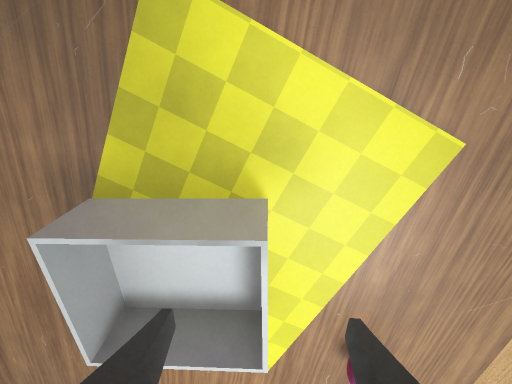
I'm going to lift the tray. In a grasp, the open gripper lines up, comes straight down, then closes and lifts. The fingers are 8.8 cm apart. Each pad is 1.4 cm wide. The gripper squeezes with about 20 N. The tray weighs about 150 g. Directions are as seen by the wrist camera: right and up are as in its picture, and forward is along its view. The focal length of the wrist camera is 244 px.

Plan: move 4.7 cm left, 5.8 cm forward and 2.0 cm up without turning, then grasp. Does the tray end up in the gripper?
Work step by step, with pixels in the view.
Open fingertips: (136, 252) and (253, 257)
Their height above the table: 3.0 cm
Way in: a finger hits the tray at (261, 275).
Answer: No.

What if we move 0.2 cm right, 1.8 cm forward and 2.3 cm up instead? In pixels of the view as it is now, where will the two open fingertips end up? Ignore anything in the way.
(187, 263) and (338, 269)

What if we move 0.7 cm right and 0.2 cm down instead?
(187, 322) and (360, 331)
